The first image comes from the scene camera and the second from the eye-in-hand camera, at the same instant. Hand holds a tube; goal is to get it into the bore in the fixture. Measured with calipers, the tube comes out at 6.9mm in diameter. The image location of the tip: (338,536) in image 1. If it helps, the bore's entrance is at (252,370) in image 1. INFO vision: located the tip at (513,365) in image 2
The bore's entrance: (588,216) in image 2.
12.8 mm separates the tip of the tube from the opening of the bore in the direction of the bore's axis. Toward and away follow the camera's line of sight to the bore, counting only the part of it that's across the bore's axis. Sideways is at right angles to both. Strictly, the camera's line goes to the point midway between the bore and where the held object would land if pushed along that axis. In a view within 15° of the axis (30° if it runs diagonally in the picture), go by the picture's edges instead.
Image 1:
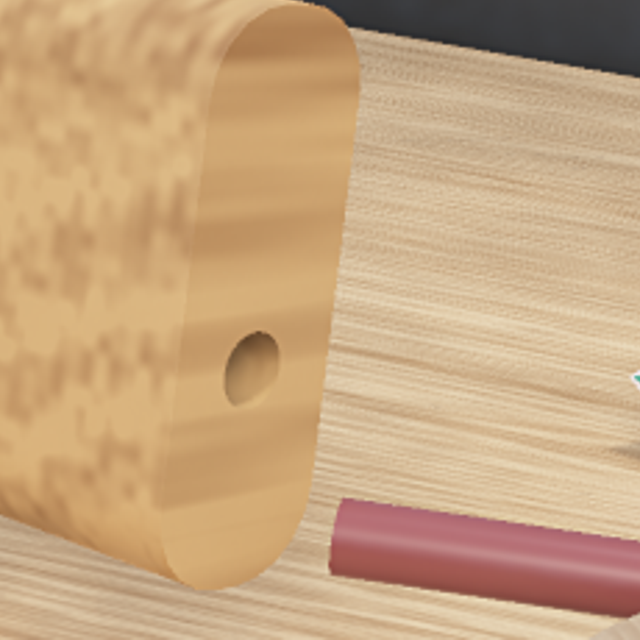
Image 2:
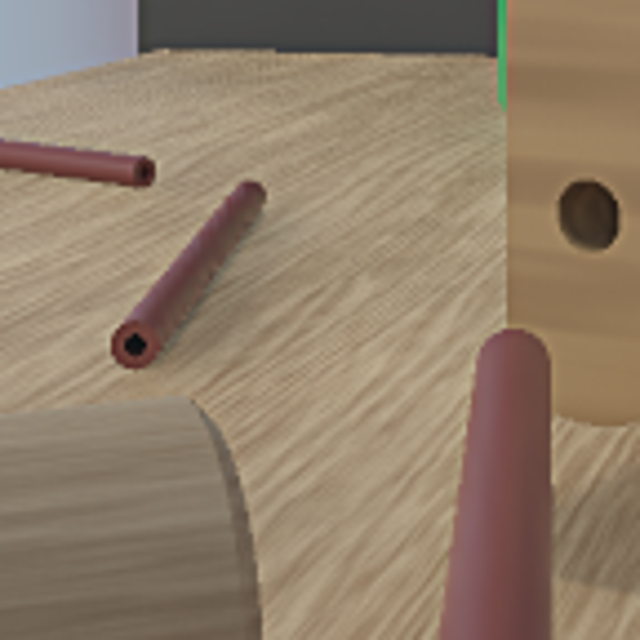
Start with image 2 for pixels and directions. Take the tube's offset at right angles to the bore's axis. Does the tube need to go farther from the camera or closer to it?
Closer to the camera, by 4.9 mm.
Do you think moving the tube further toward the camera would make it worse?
No
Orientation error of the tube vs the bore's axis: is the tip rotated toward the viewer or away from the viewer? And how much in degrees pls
29 deg away
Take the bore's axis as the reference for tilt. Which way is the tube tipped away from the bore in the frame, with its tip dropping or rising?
rising
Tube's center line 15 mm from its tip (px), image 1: (507,561)
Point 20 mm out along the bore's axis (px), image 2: (474,250)
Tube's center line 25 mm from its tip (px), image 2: (508,444)
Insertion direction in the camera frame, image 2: [0.52, 0.00, 0.85]
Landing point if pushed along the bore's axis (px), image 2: (584,337)
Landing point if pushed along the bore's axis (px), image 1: (232,499)
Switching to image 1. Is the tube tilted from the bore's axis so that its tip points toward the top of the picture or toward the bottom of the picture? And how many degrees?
10 deg down
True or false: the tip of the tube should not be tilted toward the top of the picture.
False
